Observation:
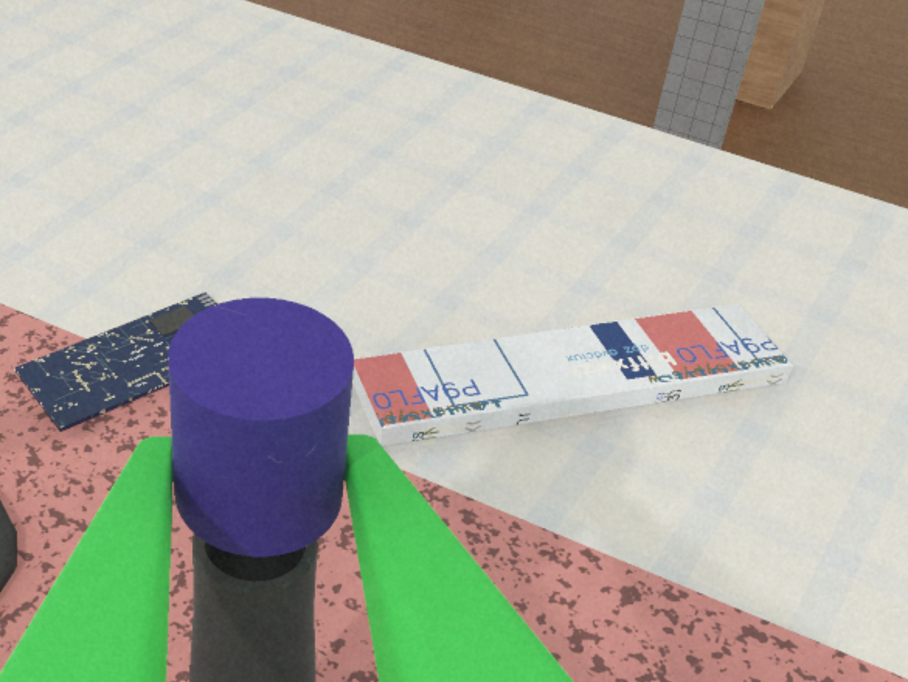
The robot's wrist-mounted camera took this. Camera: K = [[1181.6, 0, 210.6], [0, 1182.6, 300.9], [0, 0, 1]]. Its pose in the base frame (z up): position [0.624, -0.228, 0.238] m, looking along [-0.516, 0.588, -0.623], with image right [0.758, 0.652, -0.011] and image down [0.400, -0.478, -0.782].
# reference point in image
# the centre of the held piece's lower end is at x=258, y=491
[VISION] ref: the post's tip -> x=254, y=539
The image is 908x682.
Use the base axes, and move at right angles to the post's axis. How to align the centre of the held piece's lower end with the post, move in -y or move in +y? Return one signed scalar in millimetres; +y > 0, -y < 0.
3

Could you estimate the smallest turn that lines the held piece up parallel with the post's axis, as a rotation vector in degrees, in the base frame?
[0, 0, 0]

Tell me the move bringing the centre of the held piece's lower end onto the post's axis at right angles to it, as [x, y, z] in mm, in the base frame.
[-2.9, 3.1, 0.0]

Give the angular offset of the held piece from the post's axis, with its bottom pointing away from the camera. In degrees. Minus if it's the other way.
0

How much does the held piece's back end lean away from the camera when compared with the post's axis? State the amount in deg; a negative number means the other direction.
0

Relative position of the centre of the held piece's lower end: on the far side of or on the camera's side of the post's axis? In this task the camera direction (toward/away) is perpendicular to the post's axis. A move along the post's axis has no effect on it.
Camera's side

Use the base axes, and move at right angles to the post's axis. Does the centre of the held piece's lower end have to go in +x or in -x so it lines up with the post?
-x

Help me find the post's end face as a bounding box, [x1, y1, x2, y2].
[192, 492, 317, 590]

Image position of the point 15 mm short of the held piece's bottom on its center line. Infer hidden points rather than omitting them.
x=259, y=417

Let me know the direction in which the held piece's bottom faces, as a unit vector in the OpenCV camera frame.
[0.01, 0.78, 0.62]

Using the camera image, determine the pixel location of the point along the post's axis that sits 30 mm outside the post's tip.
x=257, y=400

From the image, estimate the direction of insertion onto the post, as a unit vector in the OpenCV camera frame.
[0.01, 0.78, 0.62]

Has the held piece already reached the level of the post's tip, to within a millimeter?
No

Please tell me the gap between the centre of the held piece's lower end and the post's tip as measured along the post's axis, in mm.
16

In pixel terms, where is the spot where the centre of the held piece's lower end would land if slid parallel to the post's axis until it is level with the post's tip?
x=256, y=561

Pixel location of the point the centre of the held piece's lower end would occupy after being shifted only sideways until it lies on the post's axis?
x=256, y=470

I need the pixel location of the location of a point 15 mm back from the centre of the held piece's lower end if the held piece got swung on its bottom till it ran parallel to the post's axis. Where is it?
x=259, y=417
